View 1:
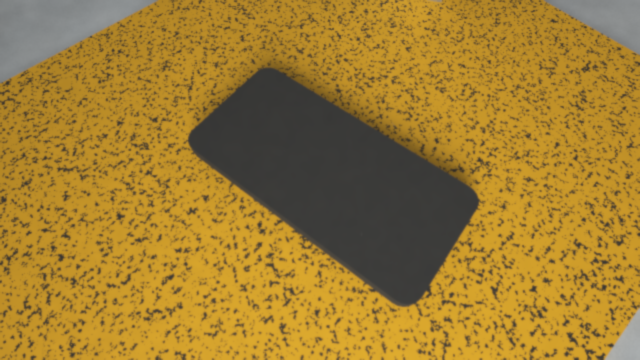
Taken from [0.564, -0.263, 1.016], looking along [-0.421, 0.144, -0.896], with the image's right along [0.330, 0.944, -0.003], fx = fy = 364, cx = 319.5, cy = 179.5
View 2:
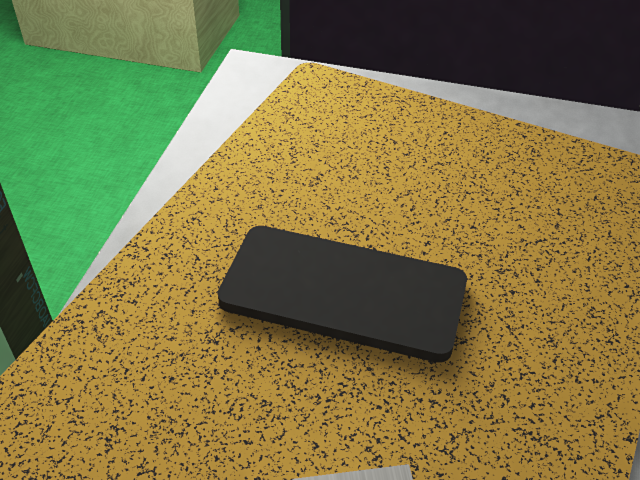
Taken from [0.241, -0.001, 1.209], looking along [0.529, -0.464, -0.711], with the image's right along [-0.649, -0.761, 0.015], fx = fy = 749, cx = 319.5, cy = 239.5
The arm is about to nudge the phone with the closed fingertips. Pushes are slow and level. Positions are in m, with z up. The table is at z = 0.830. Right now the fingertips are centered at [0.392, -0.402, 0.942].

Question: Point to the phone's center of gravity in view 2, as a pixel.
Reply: [343, 289]
